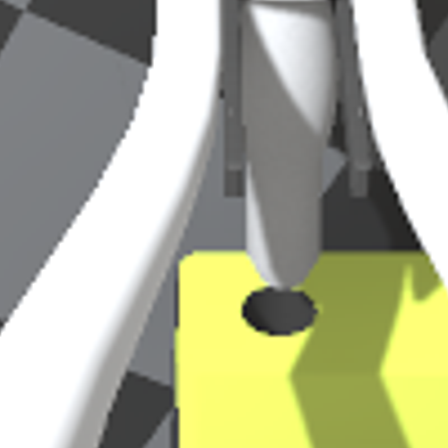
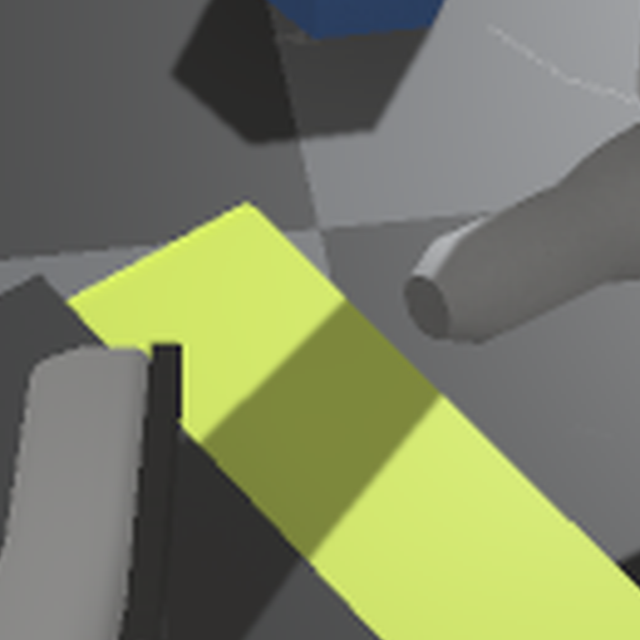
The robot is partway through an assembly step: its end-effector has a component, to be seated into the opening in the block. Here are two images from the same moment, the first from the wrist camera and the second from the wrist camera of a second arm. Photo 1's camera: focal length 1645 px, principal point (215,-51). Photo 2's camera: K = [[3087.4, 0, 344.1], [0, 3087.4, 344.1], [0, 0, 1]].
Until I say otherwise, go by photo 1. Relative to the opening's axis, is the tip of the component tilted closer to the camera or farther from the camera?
Closer
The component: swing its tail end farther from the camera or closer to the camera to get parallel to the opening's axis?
Closer
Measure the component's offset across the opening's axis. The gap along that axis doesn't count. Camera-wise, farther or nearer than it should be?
Nearer
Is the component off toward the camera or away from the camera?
toward the camera
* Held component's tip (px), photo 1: (283,276)
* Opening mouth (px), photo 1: (278,310)
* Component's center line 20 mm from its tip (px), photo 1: (285,116)
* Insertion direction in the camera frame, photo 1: [0.00, 0.88, 0.48]
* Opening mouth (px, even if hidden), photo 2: (334,388)
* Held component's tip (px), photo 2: (427,306)
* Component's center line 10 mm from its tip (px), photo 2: (530,257)
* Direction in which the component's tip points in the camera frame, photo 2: [-0.77, 0.36, -0.53]
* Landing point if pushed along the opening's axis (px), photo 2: (338,358)
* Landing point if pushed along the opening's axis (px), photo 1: (281,331)
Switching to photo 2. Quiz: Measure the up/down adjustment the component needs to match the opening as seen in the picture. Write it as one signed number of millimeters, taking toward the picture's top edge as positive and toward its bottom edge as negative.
-1.7 mm
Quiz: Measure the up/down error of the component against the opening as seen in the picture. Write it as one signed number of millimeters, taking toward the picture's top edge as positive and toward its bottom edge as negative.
+1.7 mm
